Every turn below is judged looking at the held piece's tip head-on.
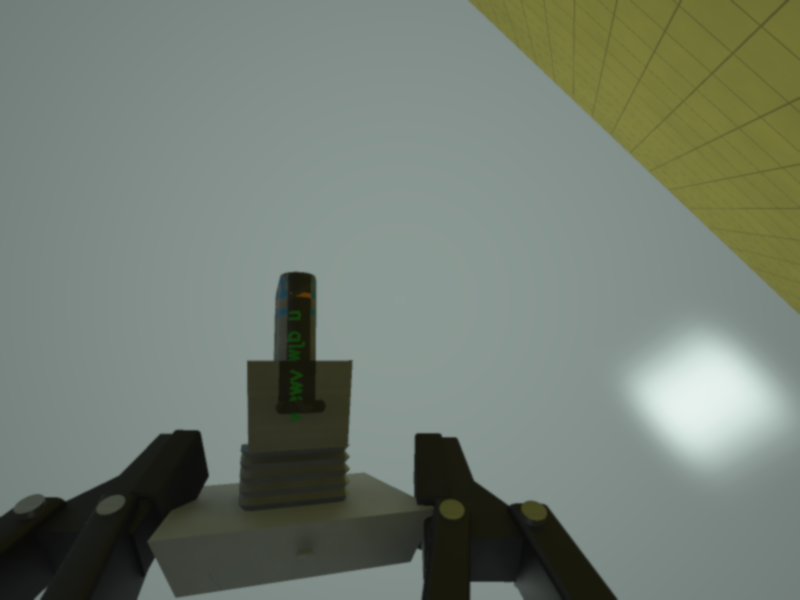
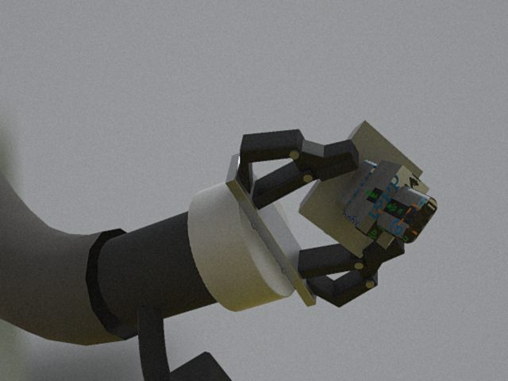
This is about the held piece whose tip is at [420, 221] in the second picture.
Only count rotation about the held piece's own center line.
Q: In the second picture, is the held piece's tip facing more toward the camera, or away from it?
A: Toward
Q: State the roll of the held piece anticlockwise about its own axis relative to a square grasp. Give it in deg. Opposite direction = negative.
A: 18.2
